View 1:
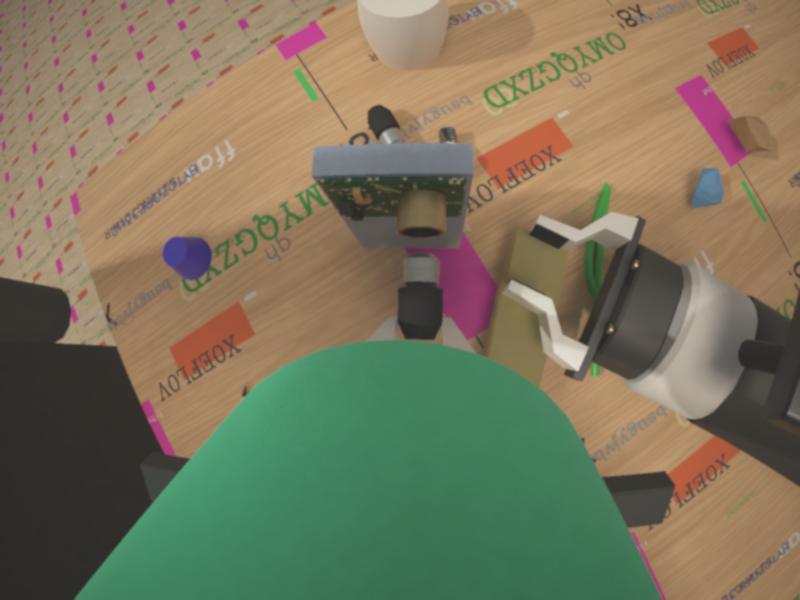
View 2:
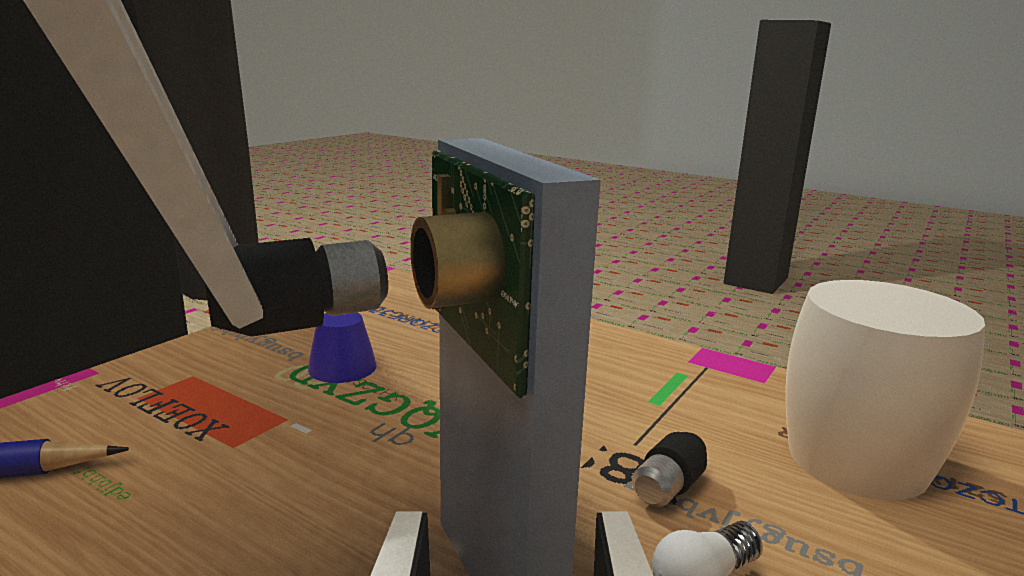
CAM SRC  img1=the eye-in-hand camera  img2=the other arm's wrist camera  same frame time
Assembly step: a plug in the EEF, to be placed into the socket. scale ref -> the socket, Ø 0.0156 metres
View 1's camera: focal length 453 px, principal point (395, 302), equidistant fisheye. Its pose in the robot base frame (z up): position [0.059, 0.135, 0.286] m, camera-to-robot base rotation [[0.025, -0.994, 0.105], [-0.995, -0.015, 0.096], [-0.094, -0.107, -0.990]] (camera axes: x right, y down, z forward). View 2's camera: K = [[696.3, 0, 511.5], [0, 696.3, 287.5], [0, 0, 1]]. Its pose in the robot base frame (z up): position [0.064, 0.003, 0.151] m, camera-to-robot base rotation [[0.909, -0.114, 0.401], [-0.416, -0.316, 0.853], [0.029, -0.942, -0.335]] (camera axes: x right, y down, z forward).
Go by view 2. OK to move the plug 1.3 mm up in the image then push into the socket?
Yes. It's already straight, so go ahead.
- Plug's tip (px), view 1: (421, 255)
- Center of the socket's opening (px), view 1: (421, 232)
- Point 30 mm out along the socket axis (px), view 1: (420, 304)
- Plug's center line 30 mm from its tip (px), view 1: (419, 328)
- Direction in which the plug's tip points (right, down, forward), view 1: [0.02, -1.00, 0.09]
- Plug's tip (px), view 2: (381, 273)
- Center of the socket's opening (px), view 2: (423, 263)
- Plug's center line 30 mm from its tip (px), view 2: (231, 292)
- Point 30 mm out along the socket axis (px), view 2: (280, 278)
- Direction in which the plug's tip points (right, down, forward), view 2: [0.91, -0.13, 0.39]
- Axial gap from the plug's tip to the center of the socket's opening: 9.3 mm
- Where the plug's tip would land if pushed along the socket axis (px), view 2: (423, 269)
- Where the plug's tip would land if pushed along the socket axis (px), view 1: (421, 233)
